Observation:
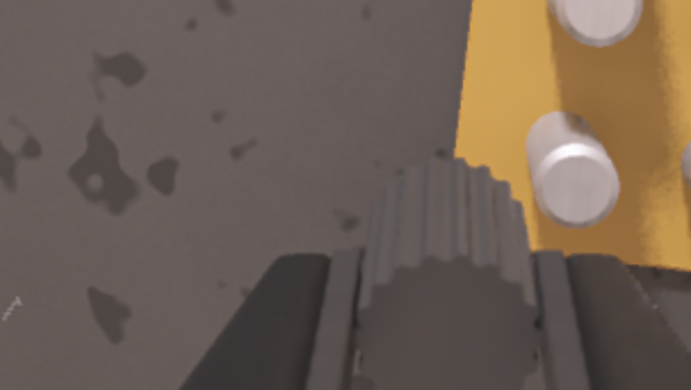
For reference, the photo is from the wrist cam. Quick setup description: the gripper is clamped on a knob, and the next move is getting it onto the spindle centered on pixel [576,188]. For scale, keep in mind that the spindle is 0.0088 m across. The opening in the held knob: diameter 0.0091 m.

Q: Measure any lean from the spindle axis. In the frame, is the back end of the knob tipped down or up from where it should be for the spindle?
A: down
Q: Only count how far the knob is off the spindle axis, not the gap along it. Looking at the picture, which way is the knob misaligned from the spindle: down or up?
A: Down
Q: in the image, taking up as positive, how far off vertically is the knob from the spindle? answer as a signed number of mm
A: -2.6 mm
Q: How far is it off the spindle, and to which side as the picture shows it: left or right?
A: 13.0 mm to the left
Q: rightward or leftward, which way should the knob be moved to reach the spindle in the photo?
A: rightward
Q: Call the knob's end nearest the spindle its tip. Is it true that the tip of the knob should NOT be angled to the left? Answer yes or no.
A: yes
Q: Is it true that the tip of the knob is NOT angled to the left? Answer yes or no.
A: no
